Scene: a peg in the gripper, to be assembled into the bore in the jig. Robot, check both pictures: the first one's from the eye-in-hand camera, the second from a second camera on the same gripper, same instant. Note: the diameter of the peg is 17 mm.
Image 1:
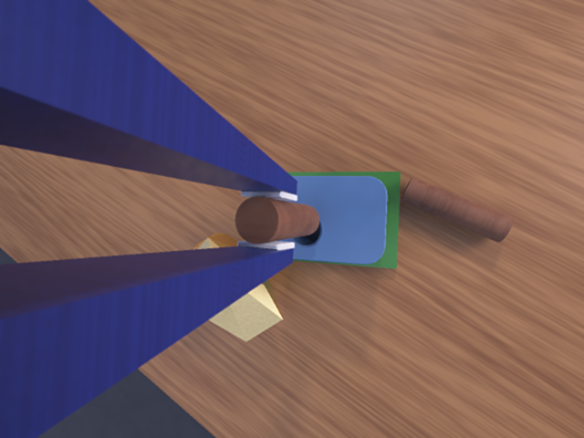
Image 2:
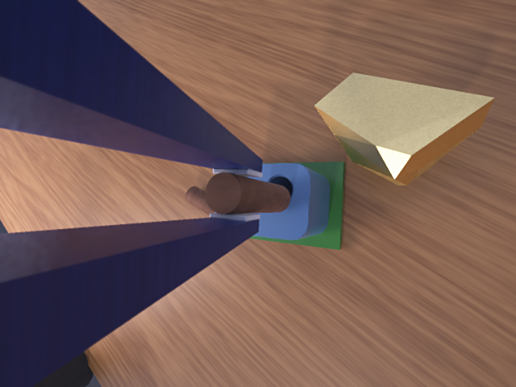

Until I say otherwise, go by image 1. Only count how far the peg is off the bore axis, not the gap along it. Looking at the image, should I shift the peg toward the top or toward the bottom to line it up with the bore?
Shift it toward the bottom of the image.
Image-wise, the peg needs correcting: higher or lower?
Lower
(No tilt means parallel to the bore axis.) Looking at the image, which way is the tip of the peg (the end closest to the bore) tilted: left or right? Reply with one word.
right
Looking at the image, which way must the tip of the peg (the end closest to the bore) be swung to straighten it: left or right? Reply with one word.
left
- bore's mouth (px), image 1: x=304, y=230
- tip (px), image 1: x=304, y=220
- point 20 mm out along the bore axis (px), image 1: x=295, y=232
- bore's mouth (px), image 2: x=279, y=189
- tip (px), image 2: x=277, y=198
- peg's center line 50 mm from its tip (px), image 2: x=237, y=194
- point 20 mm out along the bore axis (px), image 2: x=264, y=186
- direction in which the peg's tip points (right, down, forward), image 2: [0.42, 0.05, 0.90]
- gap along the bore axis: 1.9 mm
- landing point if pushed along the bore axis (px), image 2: x=278, y=198
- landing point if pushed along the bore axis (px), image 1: x=305, y=220
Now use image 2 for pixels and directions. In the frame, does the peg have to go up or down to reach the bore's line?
It has to go up in the frame.
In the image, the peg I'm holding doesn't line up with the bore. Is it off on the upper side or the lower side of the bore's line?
lower
